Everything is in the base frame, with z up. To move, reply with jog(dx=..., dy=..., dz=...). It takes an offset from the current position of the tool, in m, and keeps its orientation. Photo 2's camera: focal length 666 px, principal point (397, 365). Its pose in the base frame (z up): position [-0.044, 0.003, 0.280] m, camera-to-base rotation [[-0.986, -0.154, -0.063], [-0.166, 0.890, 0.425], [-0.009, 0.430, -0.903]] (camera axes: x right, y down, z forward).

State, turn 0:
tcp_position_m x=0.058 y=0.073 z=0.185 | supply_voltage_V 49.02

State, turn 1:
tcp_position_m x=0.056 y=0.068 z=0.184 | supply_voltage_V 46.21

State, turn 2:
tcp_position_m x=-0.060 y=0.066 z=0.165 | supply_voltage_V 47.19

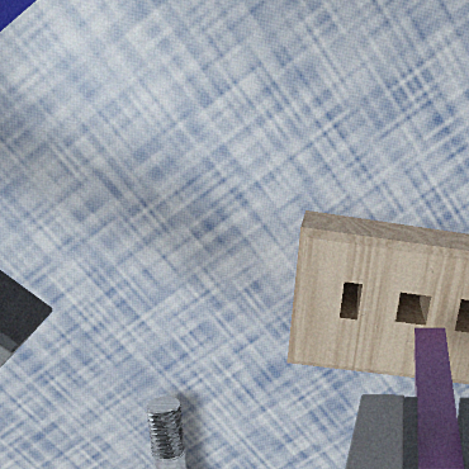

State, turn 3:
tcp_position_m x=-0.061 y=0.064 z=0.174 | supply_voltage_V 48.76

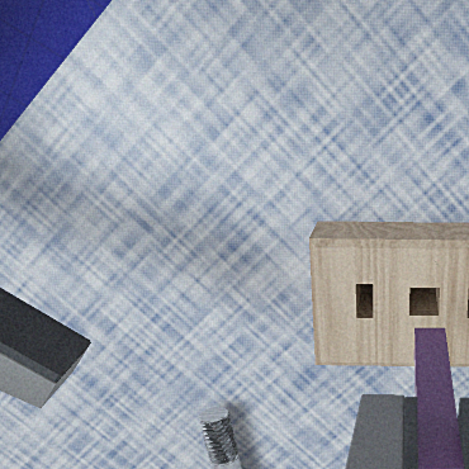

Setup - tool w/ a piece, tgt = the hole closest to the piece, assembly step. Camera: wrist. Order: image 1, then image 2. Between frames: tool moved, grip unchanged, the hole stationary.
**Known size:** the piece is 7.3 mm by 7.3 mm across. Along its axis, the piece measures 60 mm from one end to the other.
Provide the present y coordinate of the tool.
0.064

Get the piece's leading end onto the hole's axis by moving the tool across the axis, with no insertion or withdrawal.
jog(dx=0.000, dy=0.000, dz=0.000)

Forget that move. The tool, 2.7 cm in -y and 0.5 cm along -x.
jog(dx=-0.005, dy=-0.027, dz=0.000)

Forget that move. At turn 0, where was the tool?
x=0.058 y=0.073 z=0.185

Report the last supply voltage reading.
48.76 V
